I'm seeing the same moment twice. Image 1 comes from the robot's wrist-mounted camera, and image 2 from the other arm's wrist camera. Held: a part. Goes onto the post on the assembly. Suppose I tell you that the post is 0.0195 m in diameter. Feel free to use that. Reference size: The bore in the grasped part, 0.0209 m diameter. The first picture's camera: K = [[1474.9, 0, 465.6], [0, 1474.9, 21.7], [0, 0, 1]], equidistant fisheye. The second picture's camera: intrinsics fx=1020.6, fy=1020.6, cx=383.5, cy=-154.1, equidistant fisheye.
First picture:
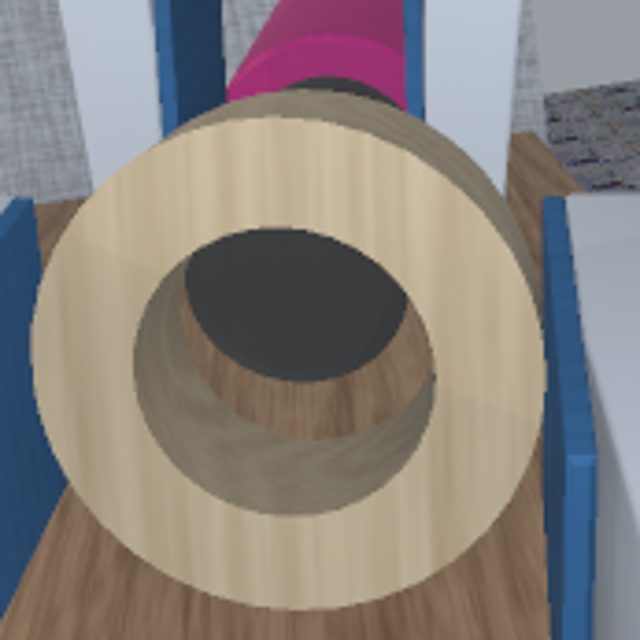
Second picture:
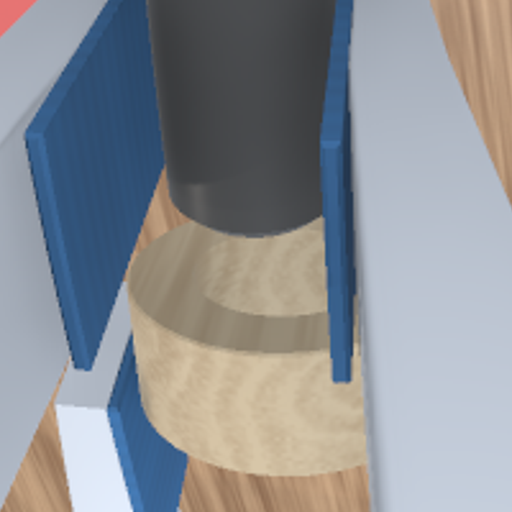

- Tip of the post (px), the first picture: (292, 292)
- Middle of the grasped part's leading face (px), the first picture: (310, 315)
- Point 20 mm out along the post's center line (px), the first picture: (258, 407)
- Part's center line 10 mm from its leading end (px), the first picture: (293, 352)
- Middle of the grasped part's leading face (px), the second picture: (285, 269)
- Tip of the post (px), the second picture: (258, 196)
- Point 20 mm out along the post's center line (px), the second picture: (271, 330)
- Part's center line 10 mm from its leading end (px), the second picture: (289, 342)
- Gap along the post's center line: 8.7 mm
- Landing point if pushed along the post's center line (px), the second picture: (281, 206)
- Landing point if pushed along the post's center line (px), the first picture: (322, 270)
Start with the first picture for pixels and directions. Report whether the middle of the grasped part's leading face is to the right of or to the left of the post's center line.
Right
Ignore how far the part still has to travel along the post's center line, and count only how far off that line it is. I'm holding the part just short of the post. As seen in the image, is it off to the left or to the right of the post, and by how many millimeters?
To the right, 1.9 mm
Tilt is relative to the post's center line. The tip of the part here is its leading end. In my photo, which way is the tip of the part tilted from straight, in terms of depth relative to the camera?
Away from the camera
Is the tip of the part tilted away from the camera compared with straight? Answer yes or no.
yes
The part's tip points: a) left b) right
b
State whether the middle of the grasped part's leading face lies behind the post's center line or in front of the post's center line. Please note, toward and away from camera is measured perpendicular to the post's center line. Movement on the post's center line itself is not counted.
In front
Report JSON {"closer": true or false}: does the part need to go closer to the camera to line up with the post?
{"closer": false}
